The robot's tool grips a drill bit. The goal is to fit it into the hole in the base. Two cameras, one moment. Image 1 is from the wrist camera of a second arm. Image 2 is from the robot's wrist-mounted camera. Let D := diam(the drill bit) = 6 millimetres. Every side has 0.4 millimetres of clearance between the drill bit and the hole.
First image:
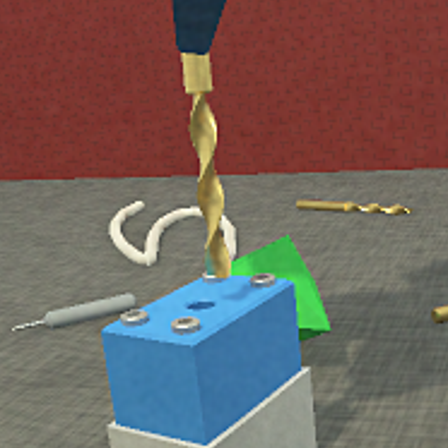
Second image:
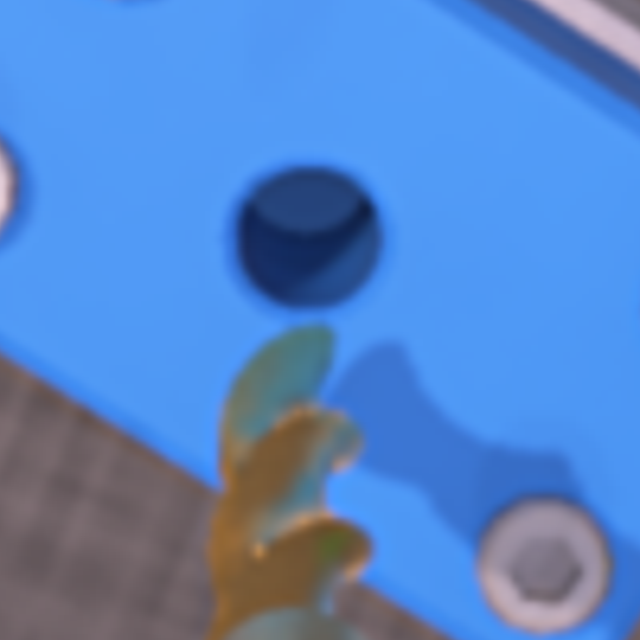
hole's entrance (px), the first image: (201, 304)
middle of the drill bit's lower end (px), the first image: (218, 275)
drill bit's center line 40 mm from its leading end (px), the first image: (200, 99)
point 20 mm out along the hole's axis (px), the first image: (191, 219)
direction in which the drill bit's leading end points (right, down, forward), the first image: [0.09, 0.99, 0.14]
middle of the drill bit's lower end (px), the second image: (289, 380)
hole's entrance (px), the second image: (309, 241)
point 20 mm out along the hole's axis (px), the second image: (314, 343)
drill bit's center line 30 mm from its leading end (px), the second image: (292, 587)
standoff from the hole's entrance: 6.7 mm
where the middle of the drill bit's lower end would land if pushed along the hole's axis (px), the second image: (289, 344)
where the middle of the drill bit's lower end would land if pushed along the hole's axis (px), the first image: (221, 303)

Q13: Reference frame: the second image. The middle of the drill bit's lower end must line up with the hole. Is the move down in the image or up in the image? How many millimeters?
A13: up, 4.7 mm

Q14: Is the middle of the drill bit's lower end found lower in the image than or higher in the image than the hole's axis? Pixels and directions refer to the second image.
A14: lower
